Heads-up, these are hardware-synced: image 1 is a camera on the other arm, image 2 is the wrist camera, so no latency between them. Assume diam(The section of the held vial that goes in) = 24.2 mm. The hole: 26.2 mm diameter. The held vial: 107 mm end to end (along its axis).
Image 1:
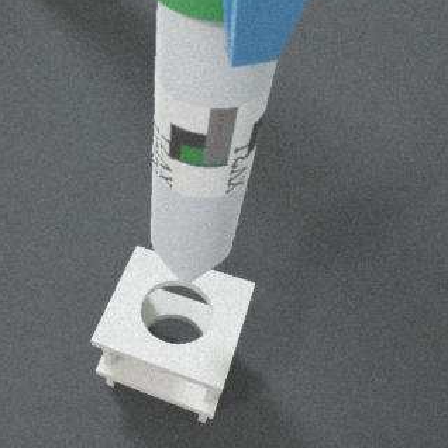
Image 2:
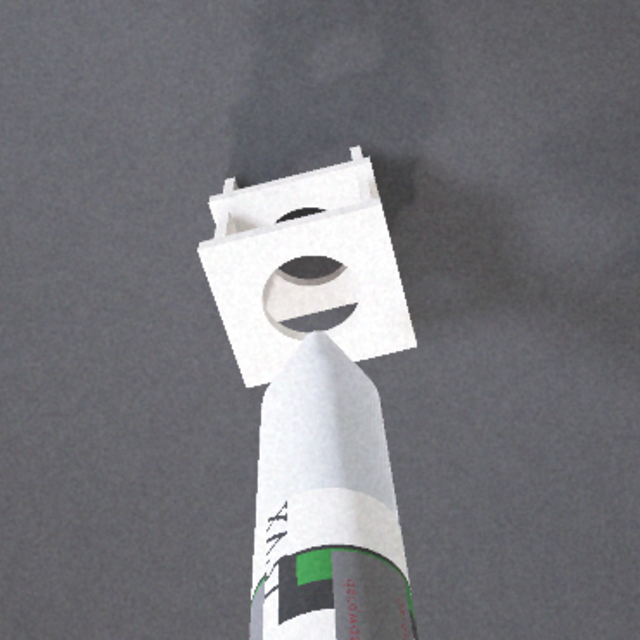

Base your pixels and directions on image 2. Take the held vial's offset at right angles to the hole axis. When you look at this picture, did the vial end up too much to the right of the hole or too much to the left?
right
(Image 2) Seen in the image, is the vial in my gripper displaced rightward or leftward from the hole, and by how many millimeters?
Rightward, 0.8 mm
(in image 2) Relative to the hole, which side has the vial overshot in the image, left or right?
Right
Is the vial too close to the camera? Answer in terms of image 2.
Yes.
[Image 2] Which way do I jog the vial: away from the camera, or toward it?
away
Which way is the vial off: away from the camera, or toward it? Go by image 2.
toward
